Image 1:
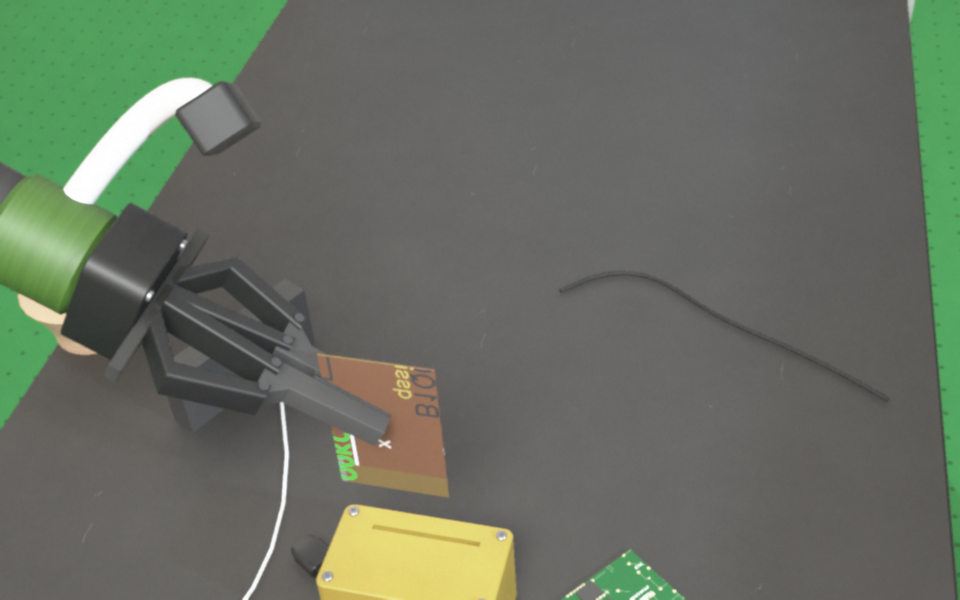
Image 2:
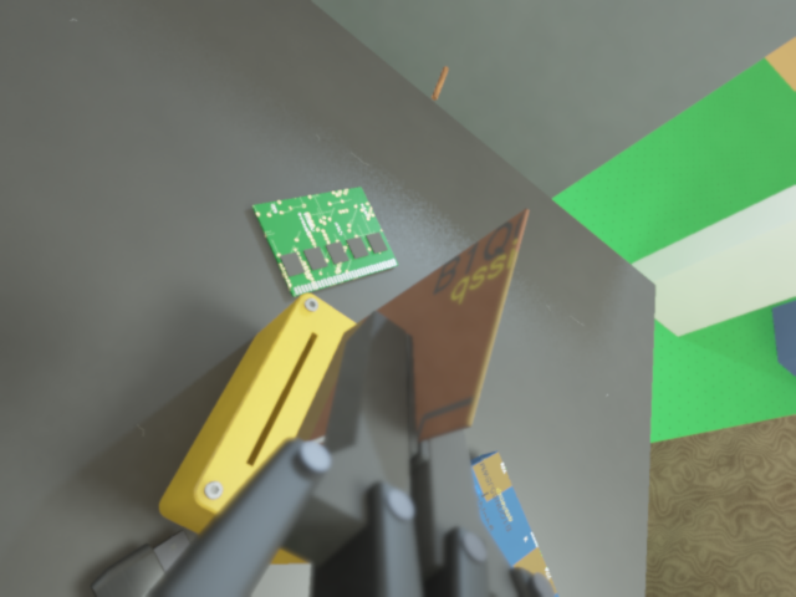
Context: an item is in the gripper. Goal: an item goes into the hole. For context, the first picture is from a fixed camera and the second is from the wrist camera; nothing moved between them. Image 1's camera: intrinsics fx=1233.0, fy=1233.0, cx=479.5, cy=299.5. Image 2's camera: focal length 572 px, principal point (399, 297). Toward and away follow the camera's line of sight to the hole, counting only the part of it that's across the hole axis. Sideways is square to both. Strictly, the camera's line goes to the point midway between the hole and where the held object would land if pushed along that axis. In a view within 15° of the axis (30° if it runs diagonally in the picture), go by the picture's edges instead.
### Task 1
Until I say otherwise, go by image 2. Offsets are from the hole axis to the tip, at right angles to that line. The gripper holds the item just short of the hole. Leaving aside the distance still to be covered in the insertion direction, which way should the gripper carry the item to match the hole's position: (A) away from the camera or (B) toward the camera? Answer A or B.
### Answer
A
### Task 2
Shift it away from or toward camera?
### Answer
Away
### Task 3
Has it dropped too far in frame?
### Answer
Yes
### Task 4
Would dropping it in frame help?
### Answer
No
